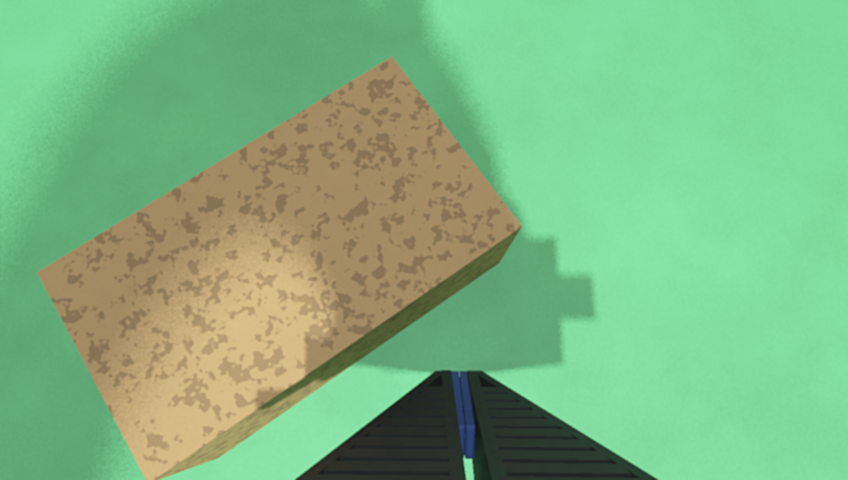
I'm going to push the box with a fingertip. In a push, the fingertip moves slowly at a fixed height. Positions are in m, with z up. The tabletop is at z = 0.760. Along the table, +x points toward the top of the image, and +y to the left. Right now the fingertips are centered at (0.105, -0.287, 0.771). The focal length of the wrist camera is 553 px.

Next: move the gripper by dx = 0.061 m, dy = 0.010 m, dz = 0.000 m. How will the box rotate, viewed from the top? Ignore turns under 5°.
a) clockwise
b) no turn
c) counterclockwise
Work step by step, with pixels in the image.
The push goes from (458, 384) to (425, 189).
In the image, it goes mostly up.
The center of mass is at (301, 267). Projected to the push's height, it's at (308, 274).
The push's line passes right of the center of mass.
Pushing up, right of the center of mass, turns it counterclockwise.
Answer: c
